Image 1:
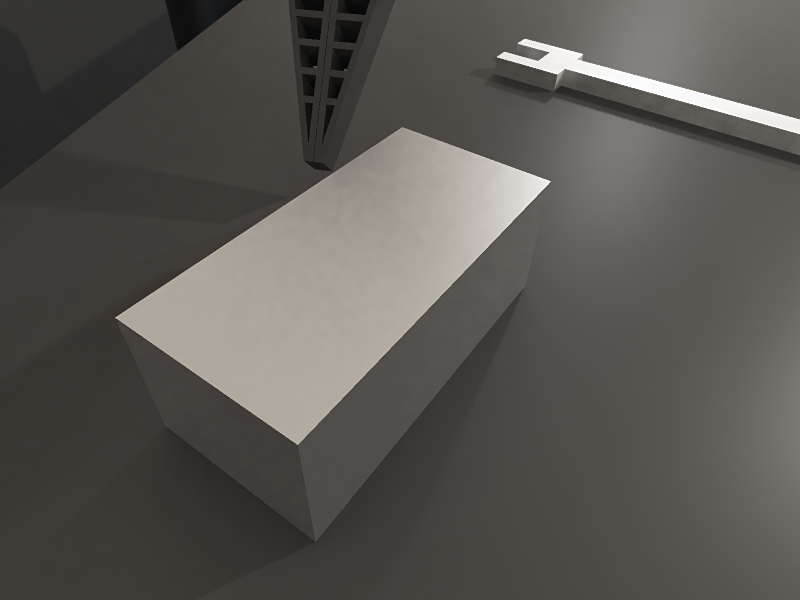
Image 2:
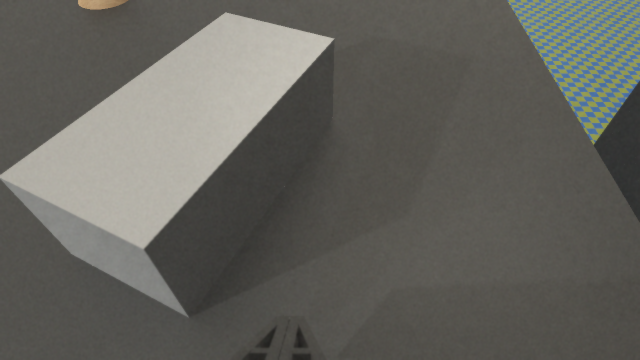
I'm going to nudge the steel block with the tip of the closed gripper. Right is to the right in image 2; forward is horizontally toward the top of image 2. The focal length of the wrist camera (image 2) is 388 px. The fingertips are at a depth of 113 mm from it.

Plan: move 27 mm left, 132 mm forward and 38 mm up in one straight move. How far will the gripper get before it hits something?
About 58 mm

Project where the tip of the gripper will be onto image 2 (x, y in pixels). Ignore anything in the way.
(237, 9)

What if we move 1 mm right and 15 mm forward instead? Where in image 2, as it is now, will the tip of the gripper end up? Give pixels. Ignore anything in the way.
(294, 298)

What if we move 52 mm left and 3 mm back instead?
(108, 356)

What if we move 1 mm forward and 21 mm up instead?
(285, 314)

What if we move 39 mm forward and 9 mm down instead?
(297, 245)

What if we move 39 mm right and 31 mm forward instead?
(407, 253)

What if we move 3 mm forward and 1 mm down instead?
(291, 336)
